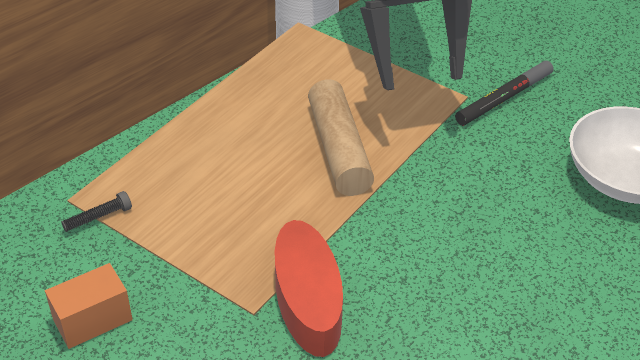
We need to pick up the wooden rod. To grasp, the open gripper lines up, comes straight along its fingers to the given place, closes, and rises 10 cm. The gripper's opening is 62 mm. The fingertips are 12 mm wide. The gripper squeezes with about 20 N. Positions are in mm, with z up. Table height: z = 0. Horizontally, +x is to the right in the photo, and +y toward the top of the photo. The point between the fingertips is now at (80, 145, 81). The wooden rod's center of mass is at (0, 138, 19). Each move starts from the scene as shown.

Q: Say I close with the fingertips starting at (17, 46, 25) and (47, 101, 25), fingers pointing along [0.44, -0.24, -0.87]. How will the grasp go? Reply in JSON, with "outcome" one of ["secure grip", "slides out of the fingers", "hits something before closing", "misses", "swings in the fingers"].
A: {"outcome": "slides out of the fingers"}

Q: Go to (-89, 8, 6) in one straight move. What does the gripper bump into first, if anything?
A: The wooden rod

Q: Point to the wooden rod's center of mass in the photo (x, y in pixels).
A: (339, 135)

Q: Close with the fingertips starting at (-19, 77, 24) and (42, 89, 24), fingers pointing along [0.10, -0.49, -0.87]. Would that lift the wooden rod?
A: Yes

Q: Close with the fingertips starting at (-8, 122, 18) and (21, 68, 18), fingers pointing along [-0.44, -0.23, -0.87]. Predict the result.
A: A finger hits the wooden rod on the way in.

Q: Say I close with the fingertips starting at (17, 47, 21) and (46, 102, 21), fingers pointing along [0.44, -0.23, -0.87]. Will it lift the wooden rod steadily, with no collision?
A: No

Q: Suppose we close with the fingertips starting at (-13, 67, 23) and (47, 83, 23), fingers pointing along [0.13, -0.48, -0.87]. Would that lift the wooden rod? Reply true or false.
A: true

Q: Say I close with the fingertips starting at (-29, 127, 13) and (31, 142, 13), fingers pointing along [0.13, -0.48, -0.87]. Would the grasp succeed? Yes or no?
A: Yes

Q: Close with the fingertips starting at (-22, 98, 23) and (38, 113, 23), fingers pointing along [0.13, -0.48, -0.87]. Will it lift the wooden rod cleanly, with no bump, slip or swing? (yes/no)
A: yes

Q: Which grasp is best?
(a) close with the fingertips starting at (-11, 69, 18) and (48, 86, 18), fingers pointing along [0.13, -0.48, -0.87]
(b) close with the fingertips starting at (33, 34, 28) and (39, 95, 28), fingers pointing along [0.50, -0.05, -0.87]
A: (a)
